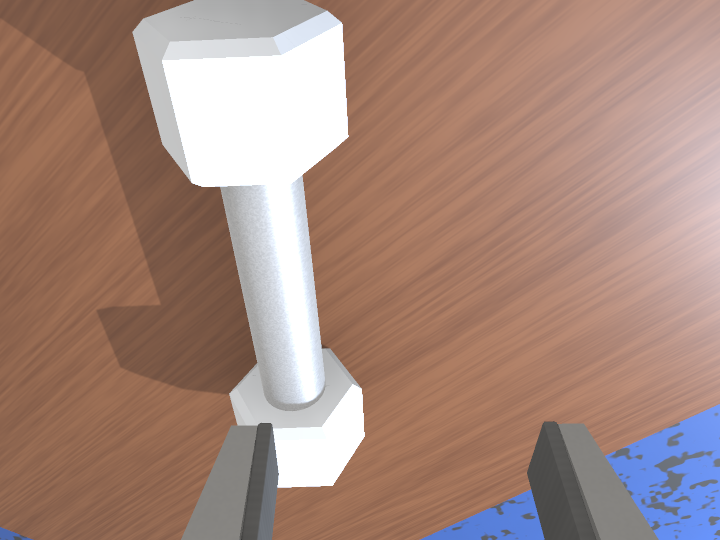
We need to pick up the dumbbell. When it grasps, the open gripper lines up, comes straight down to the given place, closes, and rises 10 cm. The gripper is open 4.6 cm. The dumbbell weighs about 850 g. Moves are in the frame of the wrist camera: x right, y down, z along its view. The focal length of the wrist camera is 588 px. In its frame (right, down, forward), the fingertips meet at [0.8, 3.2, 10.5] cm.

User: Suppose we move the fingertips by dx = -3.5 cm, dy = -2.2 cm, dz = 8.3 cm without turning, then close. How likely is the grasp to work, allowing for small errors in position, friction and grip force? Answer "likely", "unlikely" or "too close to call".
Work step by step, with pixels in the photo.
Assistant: Open fingertips: [204, 300] and [349, 300]
Their height above the table: 3.2 cm
Way in: clear.
The fingers overlap it by 0.2 cm from their tips.
They meet a corner or a slope.
That's too steep for friction to hold.
Answer: unlikely
